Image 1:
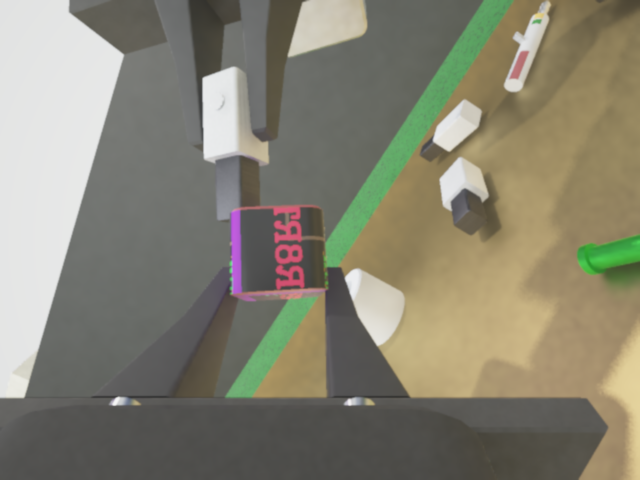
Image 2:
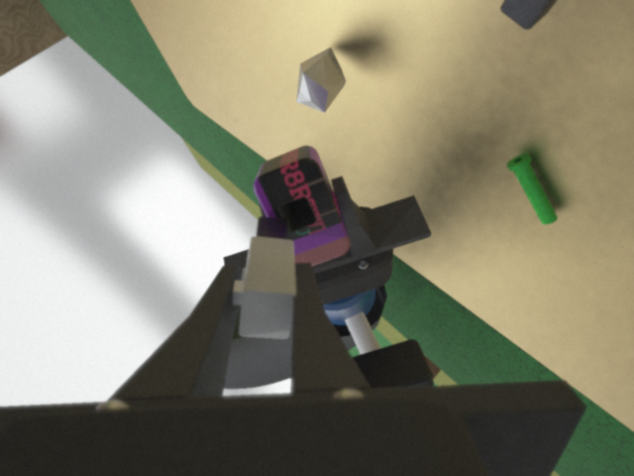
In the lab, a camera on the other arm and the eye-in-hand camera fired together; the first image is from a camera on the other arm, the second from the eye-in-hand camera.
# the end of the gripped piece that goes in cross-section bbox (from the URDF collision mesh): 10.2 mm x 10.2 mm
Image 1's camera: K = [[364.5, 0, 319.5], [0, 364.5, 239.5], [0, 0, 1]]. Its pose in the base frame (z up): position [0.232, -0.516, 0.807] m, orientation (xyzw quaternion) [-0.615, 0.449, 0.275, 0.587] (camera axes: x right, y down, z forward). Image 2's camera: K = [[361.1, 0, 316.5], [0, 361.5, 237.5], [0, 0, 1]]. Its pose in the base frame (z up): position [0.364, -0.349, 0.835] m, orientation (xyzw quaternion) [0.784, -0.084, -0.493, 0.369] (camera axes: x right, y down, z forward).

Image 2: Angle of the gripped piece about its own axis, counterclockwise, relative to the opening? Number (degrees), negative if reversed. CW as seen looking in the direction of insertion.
-31
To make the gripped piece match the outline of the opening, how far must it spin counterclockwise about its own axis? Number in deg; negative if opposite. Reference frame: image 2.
31
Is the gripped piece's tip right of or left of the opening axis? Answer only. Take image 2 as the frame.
left
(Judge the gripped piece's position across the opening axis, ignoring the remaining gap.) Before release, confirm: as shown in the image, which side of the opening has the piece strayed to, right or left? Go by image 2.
Left
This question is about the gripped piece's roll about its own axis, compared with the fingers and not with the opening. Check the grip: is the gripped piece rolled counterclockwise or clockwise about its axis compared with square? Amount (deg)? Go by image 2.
10° clockwise
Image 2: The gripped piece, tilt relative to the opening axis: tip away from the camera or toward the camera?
toward
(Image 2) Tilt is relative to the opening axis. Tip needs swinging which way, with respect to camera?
Away from the camera.
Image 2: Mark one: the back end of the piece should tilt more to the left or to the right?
left
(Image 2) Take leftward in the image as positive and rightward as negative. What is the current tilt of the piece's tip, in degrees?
4°
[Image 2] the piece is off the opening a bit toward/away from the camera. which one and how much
away, 6.2 mm
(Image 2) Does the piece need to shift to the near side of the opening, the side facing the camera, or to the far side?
near
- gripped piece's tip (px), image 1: [239, 220]
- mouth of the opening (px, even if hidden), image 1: [274, 226]
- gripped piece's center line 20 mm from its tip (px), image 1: [237, 156]
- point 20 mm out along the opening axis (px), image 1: [272, 166]
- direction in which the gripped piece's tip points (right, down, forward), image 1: [0.05, 1.00, -0.08]
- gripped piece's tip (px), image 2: [271, 229]
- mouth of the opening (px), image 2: [297, 214]
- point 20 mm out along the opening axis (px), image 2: [296, 238]
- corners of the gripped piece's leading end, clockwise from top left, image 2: [258, 215], [286, 219], [283, 242], [256, 239]
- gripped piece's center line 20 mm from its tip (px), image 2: [269, 262]
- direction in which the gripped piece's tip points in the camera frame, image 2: [-0.08, -0.53, 0.84]
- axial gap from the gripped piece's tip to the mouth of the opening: 2.1 mm
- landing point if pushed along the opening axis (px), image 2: [271, 226]
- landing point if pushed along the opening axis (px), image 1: [239, 227]
